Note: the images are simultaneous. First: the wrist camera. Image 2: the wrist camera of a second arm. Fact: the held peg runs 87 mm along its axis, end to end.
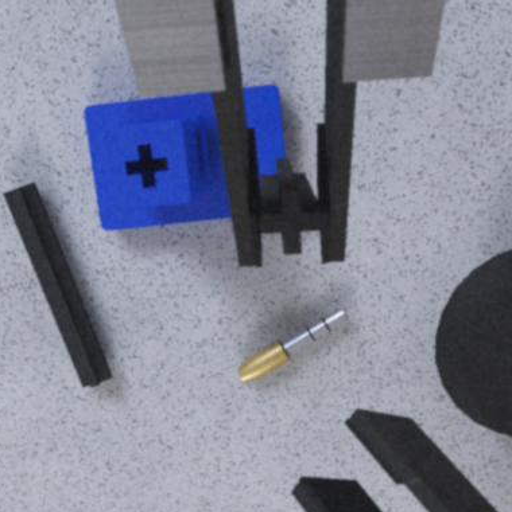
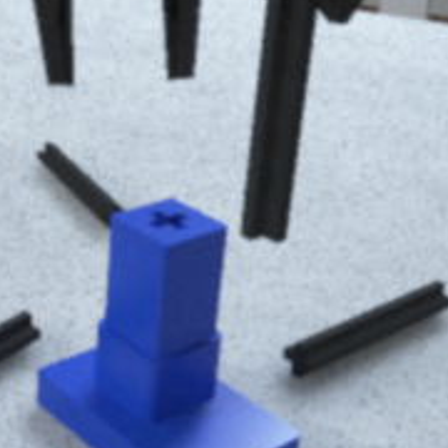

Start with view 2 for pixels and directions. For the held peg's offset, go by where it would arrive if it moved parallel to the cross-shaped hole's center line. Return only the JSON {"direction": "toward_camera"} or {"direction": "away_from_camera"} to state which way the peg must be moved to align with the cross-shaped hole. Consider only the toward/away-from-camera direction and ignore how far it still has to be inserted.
{"direction": "away_from_camera"}

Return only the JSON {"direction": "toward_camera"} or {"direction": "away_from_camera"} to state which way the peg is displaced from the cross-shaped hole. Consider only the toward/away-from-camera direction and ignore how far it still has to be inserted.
{"direction": "toward_camera"}

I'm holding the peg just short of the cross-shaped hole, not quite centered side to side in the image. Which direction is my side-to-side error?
Rightward.
